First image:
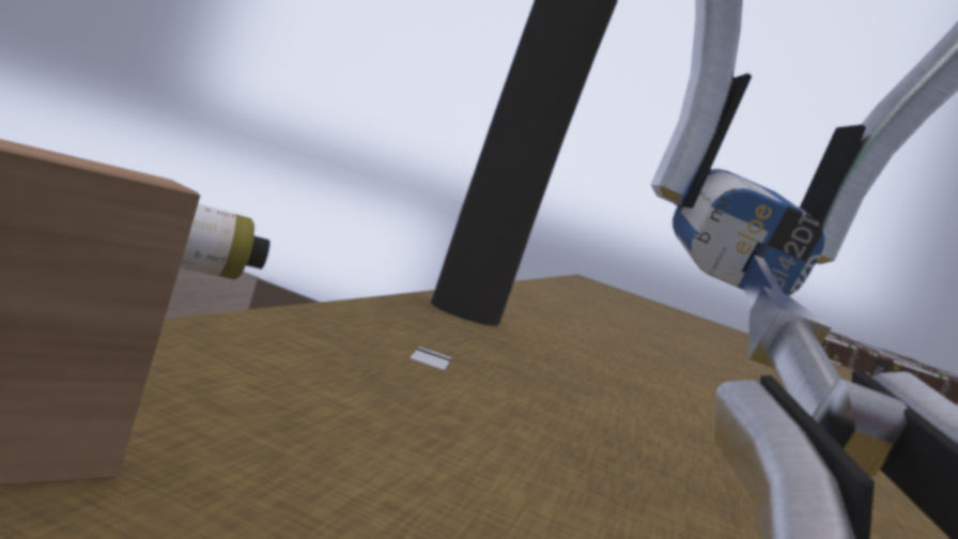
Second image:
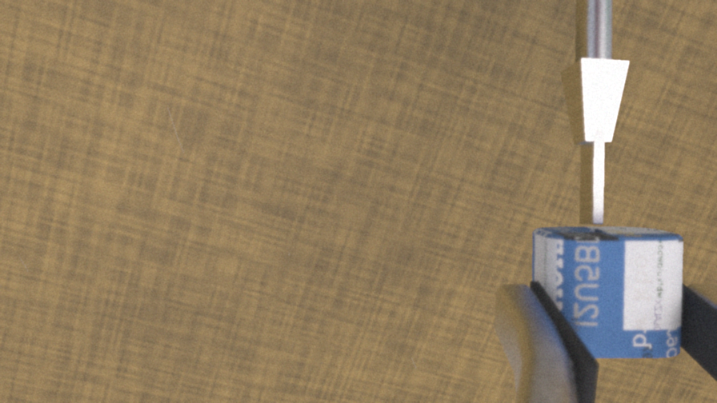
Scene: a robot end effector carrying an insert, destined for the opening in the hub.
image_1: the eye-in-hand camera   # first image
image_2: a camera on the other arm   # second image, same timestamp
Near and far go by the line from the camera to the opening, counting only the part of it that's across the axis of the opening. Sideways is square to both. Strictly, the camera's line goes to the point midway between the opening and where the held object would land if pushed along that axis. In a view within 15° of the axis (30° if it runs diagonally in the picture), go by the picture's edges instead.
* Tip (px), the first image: (751, 269)
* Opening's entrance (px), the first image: (755, 259)
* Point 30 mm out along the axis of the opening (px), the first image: (803, 308)
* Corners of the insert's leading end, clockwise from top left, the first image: (754, 254), (763, 258), (748, 284), (740, 281)
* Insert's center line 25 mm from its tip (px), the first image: (777, 320)
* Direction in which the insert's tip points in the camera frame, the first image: [0.12, -0.38, 0.92]
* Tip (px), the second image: (590, 224)
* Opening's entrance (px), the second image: (595, 230)
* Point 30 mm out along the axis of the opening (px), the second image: (597, 86)
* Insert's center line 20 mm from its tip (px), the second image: (592, 131)
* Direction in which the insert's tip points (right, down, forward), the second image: [-0.03, 1.00, -0.05]
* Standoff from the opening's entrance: 1.0 mm
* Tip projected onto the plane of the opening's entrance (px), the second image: (590, 229)
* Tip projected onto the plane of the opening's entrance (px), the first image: (750, 268)
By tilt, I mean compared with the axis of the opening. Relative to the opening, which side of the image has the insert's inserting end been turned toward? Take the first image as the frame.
Right
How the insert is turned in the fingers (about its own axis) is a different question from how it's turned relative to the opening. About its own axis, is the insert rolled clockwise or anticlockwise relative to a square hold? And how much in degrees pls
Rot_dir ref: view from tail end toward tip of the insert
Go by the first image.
22° clockwise
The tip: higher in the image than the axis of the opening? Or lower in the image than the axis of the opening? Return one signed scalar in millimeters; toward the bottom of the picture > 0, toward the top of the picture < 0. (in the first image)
+2.1
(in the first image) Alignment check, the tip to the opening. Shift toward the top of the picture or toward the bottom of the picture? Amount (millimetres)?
2.1 mm up
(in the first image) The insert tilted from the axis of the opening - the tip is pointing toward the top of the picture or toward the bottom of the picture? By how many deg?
5° up
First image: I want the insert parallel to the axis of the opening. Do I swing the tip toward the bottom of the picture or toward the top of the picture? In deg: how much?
5° down
